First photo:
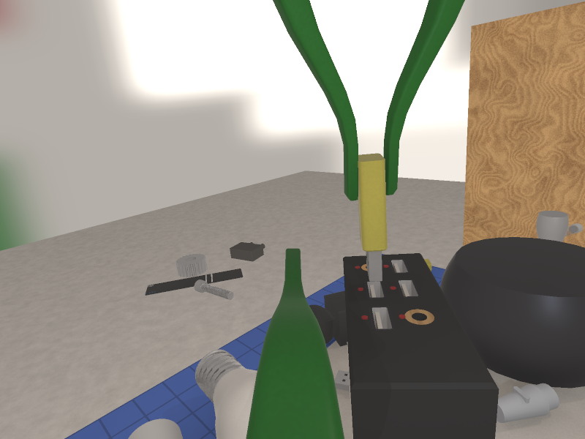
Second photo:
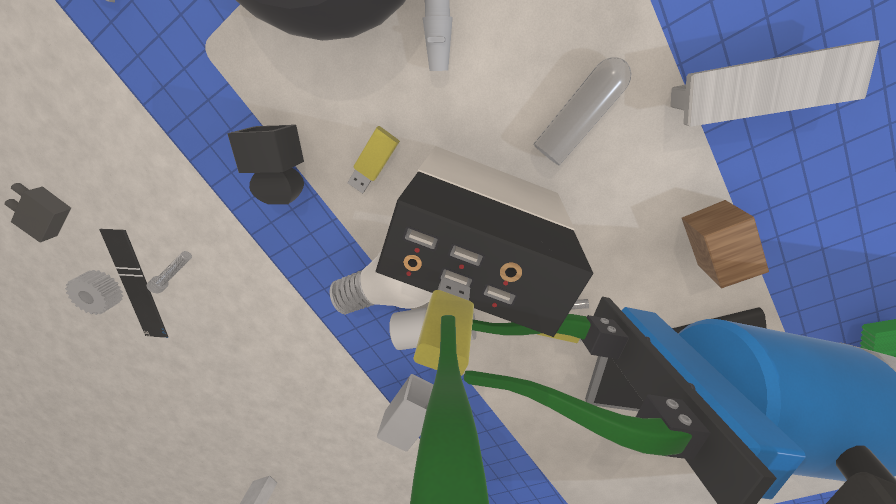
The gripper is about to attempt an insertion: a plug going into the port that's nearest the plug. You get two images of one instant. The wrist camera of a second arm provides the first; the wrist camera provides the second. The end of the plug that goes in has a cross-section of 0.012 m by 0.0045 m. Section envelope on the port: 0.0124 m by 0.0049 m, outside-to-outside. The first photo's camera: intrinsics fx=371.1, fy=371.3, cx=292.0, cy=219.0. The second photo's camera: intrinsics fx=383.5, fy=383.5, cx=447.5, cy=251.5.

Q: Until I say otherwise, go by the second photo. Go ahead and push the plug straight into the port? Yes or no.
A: Yes. It's lined up and straight, so slide it straight in.
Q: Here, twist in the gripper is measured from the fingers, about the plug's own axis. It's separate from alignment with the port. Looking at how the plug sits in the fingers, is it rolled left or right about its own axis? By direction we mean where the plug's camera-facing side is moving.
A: right
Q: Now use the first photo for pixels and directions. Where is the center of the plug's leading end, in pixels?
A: (374, 274)
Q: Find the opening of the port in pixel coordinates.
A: (375, 289)
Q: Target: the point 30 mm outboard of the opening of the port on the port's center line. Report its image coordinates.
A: (372, 210)
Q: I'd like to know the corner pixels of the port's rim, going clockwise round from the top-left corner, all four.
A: (366, 281), (380, 281), (384, 297), (369, 297)
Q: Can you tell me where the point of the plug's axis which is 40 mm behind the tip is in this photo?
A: (369, 164)
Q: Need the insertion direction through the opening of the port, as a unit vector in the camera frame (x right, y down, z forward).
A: [0.10, 0.95, 0.29]
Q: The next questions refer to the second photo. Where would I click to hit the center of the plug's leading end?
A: (454, 286)
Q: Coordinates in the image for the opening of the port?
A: (456, 279)
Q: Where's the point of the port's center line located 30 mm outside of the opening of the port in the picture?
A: (447, 322)
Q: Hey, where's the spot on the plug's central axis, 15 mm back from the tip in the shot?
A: (450, 308)
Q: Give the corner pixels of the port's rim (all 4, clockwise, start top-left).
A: (444, 268), (472, 279), (468, 288), (440, 278)
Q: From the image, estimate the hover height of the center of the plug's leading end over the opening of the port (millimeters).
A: 6.0 mm
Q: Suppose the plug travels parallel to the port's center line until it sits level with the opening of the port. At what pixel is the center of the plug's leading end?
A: (455, 279)
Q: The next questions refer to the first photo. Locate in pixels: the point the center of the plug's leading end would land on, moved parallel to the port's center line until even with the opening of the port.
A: (374, 289)
